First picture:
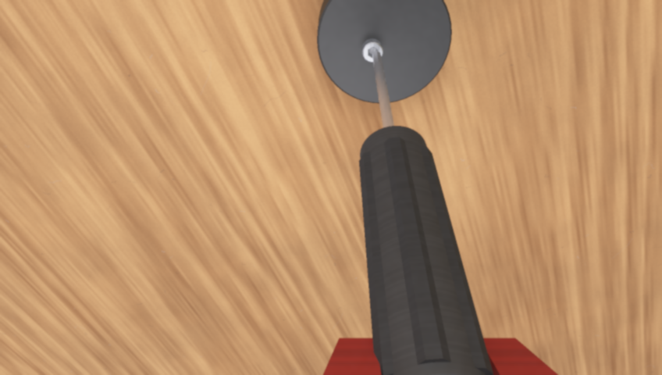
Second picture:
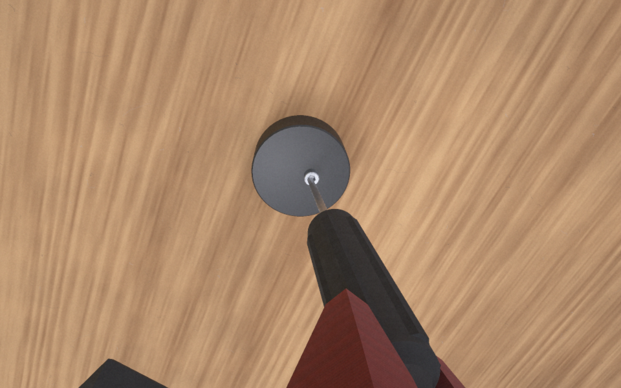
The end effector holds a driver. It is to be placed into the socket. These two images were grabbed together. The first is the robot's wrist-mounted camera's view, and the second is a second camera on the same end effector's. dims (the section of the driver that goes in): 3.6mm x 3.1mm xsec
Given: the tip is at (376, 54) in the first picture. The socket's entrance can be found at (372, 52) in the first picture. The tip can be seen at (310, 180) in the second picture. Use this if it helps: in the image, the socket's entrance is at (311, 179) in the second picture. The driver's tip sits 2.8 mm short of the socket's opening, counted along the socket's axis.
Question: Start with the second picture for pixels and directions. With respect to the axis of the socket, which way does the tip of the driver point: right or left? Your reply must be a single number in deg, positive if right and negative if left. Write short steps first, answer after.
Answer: Tip at (310, 180)
50 mm back along its center line: (325, 216)
If it were straight, that would be at (316, 226)
The difference has a component of 10.9 px right
At about 2.37 px/mm, that's 10.9 / 2.37 = 4.6 mm
Its rear end leans asin(4.6 / 50) = 5° that way, so its tip points left
So: -5

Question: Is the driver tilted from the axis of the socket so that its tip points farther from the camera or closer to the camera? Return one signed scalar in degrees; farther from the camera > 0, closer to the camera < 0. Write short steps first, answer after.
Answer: If it were straight, the driver would be seen about 23° from end-on
It's seen about 19° from end-on
Its rear end leans 23 - 19 = 4° closer to the camera, so its tip points farther from the camera
So: +4
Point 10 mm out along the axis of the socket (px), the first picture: (374, 60)
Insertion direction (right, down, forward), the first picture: [0.00, -0.54, 0.84]
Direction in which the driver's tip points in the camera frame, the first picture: [-0.01, -0.64, 0.77]
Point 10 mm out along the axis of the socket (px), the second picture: (312, 186)
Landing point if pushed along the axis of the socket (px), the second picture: (309, 178)
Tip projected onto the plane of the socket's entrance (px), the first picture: (375, 52)

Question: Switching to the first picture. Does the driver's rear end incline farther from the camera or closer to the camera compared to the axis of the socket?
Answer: Farther
